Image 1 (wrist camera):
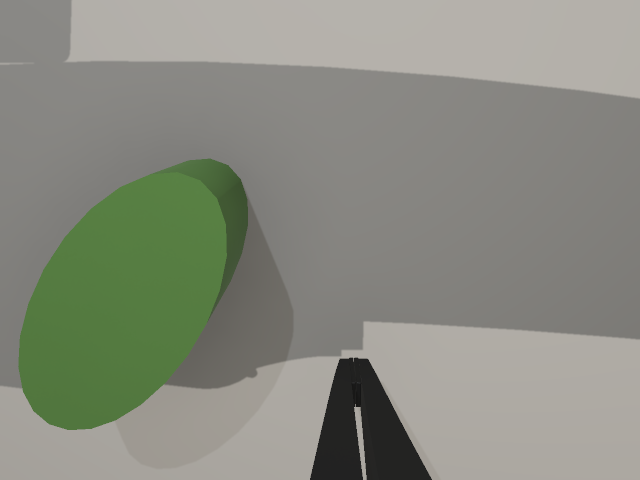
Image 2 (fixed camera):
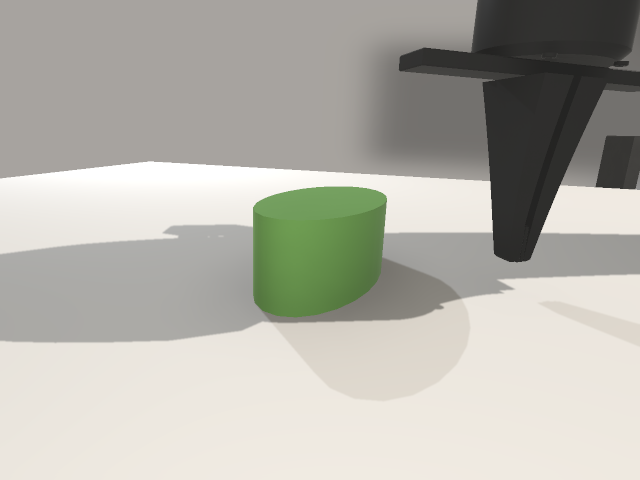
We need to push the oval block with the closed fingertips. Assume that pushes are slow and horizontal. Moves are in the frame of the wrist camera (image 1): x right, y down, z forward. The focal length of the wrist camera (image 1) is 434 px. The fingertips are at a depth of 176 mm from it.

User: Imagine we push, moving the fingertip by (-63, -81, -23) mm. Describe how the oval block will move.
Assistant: It slides, and turns counterclockwise by about 30° (seen from above).

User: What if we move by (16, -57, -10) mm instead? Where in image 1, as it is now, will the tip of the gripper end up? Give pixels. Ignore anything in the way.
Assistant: (398, 227)

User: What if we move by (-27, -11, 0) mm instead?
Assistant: (286, 340)
